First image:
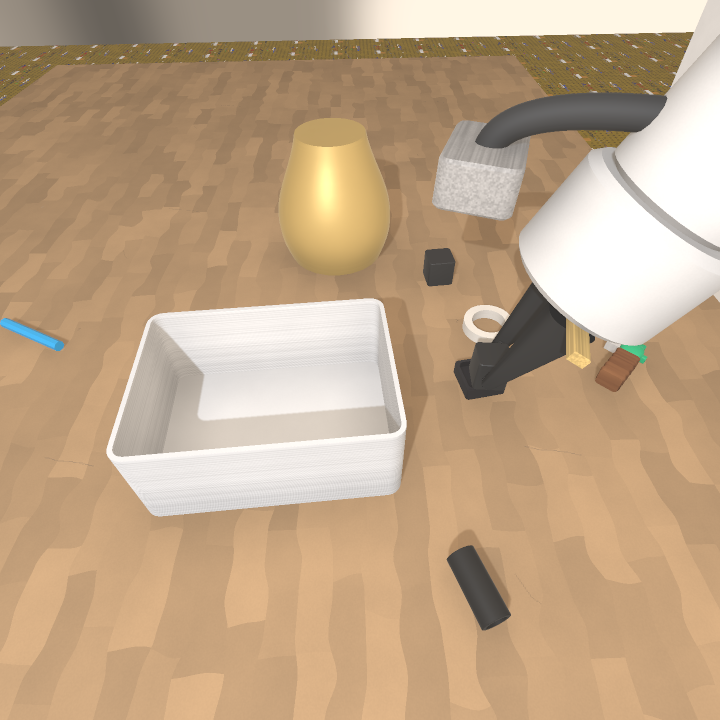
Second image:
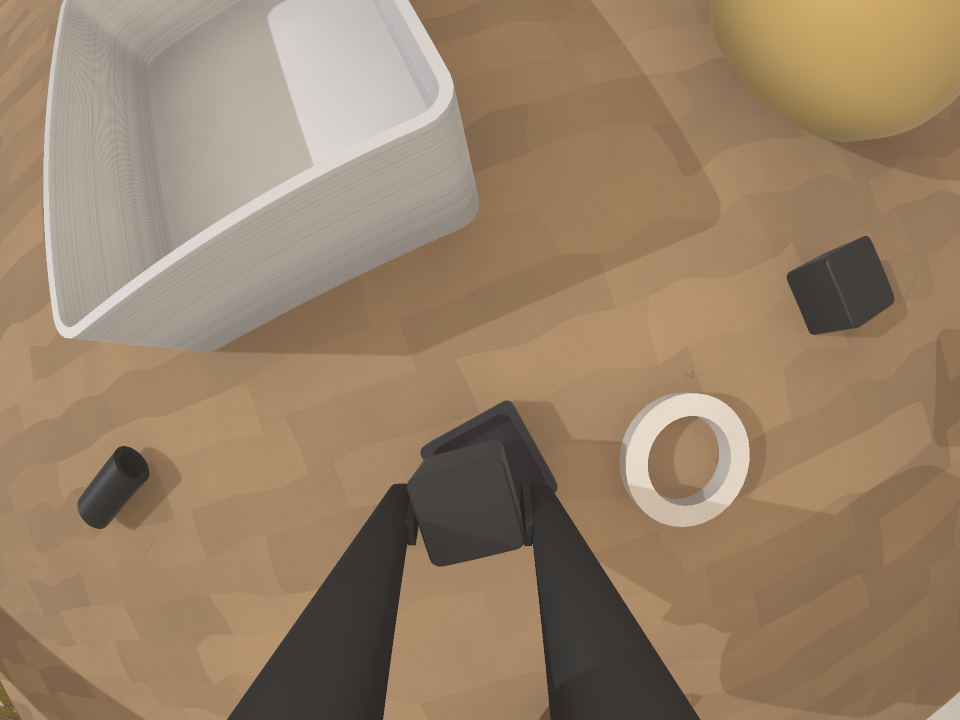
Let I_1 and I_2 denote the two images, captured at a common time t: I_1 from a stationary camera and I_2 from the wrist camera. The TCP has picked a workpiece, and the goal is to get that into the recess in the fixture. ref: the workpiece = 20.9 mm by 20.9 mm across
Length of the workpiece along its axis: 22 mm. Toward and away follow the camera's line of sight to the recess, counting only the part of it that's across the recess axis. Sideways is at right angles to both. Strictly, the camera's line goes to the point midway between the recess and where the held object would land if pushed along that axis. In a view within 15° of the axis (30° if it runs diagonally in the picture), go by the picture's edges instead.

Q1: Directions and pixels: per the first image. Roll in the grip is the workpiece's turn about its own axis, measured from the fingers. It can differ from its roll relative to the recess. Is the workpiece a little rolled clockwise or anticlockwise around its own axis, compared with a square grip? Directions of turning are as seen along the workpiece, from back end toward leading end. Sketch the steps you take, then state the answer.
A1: Across its leading end, its midline runs from (471, 377) to (501, 379)
Square in the fingers, that would run from (471, 374) to (501, 382)
So it's rolled about 15° anticlockwise
=> Anticlockwise
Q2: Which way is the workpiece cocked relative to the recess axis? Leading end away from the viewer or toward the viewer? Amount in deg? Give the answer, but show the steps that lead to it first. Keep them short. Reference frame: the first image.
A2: If it were straight, the workpiece would be seen about 42° from end-on
It's seen about 45° from end-on
Its back end leans 45 - 42 = 3° away from the viewer, so its leading end points toward the viewer
=> Toward, 3°
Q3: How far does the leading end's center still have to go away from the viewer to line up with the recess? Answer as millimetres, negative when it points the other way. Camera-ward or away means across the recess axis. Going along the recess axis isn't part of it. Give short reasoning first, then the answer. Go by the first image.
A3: Leading end at (486, 378), recess at (480, 372)
Gap along the axis ≈ 0.8 mm
Pushed straight in, it lands at (486, 379)
Its miss has a component of 4.6 px toward the viewer
Scale that way ≈ 1.13 px/mm
Offset = 4.6 / 1.13 = 4.1 mm
=> +4.1
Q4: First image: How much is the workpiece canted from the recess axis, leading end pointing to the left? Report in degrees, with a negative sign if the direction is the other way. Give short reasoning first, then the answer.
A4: Leading end at (486, 378)
20 mm back along its center line: (493, 356)
If it were straight, that would be at (492, 357)
The difference has a component of 1.1 px to the right
At about 1.67 px/mm, that's 1.1 / 1.67 = 0.7 mm
Its back end leans asin(0.7 / 20) = 2° that way, so its leading end points to the left
=> +2
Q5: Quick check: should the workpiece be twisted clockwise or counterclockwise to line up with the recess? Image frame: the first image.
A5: counterclockwise
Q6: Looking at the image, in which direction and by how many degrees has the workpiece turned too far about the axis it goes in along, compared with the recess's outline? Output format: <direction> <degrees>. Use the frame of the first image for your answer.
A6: clockwise 14
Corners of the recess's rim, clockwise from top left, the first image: (458, 362), (490, 357), (503, 383), (470, 388)
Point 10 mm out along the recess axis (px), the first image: (483, 362)
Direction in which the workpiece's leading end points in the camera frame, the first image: [-0.03, 0.71, 0.70]
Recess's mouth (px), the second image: (488, 470)
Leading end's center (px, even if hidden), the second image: (471, 487)
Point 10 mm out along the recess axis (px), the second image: (486, 478)
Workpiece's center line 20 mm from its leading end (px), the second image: (466, 511)
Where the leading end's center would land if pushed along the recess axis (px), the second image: (471, 486)
